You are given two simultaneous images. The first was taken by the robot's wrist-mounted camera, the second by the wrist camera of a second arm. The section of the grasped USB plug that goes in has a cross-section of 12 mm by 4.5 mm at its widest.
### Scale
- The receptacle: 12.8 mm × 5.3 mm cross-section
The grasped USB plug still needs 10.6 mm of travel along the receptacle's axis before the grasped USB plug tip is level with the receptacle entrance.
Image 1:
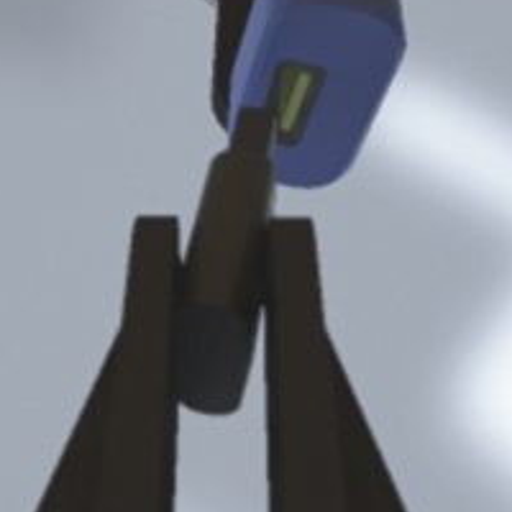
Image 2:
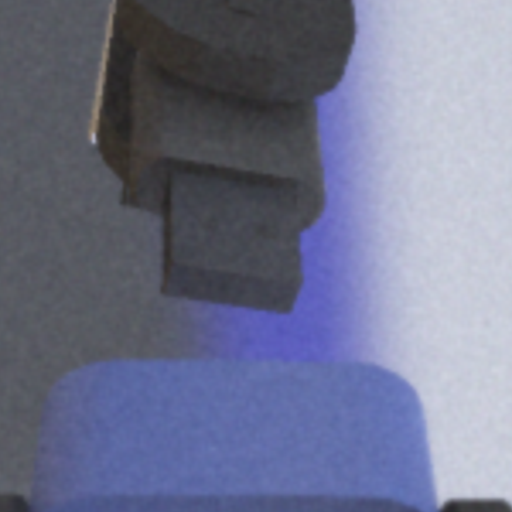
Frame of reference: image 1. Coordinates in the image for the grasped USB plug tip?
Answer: (256, 145)

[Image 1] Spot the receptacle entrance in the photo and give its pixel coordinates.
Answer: (288, 105)

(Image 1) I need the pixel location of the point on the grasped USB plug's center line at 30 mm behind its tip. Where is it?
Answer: (216, 327)

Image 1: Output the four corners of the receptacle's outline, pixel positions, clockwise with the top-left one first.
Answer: (283, 63), (322, 71), (294, 144), (257, 136)

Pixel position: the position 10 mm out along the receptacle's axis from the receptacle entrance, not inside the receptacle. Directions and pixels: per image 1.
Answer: (288, 155)

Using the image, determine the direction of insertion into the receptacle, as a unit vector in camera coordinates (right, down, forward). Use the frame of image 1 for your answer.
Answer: [0.06, -0.72, 0.69]

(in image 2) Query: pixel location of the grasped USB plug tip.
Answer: (232, 289)

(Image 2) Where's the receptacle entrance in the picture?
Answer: (243, 408)

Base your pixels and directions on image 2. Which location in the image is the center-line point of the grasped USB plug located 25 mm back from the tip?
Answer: (225, 110)

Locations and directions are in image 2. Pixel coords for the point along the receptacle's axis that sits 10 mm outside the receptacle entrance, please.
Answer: (243, 333)

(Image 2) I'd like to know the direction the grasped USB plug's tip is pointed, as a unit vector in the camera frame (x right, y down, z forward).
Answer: [0.03, 0.81, -0.58]

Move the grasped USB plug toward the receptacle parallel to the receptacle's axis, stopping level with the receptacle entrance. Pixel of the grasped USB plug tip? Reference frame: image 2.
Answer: (232, 369)

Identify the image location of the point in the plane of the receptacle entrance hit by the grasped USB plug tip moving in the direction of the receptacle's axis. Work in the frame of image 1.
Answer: (258, 92)

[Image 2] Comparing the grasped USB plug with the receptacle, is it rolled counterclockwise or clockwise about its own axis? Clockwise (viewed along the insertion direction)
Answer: Counterclockwise

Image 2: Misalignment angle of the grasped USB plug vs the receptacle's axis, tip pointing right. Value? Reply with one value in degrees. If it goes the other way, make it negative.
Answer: 1

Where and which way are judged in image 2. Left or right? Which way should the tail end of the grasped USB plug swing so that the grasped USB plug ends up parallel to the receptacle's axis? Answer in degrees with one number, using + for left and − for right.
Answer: -1

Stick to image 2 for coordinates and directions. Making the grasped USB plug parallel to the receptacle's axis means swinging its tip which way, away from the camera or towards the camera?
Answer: Towards

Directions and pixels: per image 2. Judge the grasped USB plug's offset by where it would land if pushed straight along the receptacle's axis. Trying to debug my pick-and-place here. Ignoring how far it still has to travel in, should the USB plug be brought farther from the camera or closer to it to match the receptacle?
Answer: Farther

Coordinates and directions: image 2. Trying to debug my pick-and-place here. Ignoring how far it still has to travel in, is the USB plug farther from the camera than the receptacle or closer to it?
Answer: Closer

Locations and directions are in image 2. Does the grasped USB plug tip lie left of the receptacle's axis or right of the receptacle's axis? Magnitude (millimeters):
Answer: Left, 1 mm

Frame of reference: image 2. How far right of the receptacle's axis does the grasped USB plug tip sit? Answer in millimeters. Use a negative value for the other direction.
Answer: -1
